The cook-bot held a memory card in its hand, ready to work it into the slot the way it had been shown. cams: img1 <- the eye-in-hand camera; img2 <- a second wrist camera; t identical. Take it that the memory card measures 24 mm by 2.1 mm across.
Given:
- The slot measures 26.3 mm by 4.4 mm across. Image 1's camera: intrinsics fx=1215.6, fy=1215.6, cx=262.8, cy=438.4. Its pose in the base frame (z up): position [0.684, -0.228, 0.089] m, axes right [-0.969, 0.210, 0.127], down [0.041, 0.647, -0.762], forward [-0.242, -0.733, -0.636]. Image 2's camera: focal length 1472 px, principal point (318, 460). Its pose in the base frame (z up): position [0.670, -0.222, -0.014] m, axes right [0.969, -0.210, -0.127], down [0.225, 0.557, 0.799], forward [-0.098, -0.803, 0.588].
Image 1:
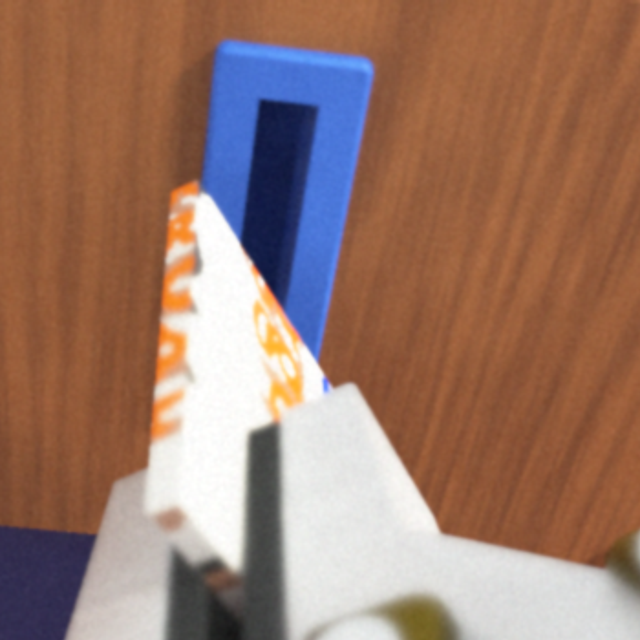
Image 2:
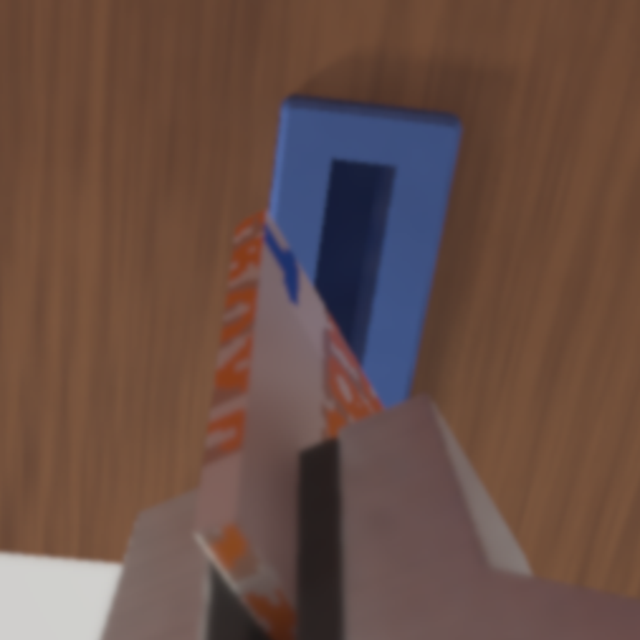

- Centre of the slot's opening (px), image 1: (266, 257)
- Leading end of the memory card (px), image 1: (264, 306)
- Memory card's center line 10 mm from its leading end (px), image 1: (266, 390)
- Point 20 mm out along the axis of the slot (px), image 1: (265, 415)
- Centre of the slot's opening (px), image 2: (338, 338)
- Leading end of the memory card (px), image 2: (341, 365)
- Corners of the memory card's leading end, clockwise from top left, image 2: (236, 222), (266, 207), (434, 492), (407, 503)
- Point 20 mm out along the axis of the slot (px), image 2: (343, 520)
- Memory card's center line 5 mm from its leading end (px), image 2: (341, 405)
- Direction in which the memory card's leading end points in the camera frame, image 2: [0.01, -0.56, 0.83]
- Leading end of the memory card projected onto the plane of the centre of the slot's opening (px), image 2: (340, 323)
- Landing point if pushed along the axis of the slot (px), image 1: (264, 270)
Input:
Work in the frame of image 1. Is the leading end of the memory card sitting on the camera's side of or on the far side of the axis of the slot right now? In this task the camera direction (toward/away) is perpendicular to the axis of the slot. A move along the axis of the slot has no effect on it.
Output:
Far side
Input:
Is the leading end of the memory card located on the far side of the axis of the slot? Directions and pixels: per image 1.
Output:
Yes
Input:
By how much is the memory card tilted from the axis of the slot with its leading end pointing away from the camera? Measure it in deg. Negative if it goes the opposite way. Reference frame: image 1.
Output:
-2
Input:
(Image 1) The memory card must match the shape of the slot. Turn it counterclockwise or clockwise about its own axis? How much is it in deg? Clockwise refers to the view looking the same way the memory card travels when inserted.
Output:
Clockwise, 35 degrees
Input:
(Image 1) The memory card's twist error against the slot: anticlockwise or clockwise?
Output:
The twist error is anticlockwise.
